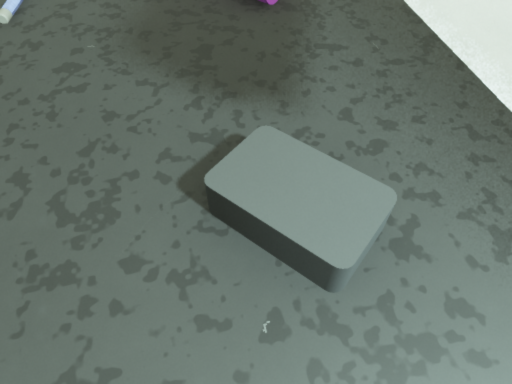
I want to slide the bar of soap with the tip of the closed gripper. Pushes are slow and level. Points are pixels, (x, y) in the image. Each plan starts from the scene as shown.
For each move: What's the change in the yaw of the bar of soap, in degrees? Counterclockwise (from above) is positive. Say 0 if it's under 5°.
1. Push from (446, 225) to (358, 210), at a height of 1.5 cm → 0
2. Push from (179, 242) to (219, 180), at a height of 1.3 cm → -25
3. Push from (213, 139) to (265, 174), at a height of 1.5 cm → 0
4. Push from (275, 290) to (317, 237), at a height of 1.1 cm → 27
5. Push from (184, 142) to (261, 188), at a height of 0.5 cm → 0
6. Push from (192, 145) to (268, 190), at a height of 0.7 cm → 0
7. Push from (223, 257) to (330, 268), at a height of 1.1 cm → 19
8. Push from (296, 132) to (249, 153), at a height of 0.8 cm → 18
